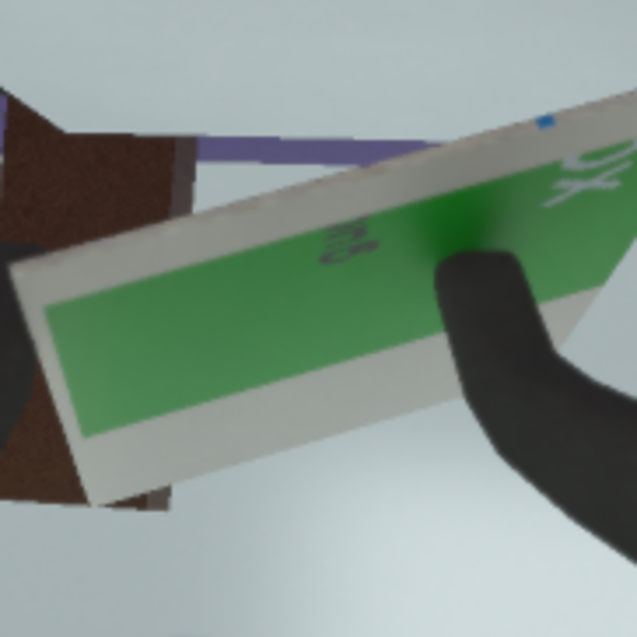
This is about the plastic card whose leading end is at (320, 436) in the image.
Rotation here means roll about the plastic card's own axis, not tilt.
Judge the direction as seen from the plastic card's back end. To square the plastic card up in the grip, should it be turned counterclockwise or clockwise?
clockwise
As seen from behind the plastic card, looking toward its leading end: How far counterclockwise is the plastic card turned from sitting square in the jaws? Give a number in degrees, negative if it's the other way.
17
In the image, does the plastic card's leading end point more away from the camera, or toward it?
away
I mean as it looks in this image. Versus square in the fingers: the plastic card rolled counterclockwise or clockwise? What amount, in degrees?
counterclockwise, 17°
